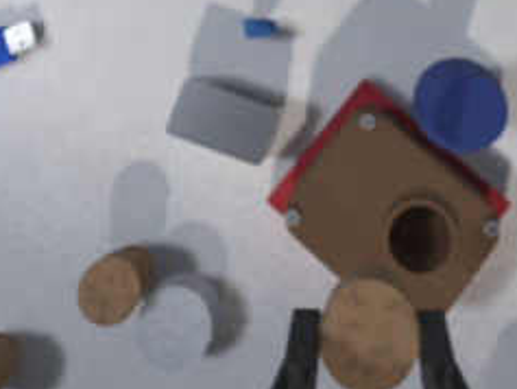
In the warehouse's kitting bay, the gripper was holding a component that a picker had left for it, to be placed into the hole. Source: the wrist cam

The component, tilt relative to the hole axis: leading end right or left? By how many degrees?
right, 1 deg

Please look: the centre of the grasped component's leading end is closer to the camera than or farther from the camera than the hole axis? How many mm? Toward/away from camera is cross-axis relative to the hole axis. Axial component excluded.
closer, 4 mm

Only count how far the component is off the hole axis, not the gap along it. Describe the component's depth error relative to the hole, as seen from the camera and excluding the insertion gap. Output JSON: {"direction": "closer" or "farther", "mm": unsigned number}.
{"direction": "closer", "mm": 4}

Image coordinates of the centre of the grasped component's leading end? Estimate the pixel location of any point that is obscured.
x=369, y=301

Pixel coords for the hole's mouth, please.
x=419, y=239

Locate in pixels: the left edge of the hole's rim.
x=388, y=245

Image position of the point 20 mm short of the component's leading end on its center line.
x=368, y=332

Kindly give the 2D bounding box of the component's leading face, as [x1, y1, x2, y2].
[335, 263, 403, 340]

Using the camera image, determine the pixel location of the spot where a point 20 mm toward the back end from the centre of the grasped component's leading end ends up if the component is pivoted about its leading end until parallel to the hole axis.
x=370, y=338

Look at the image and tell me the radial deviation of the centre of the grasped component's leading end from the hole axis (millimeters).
20 mm
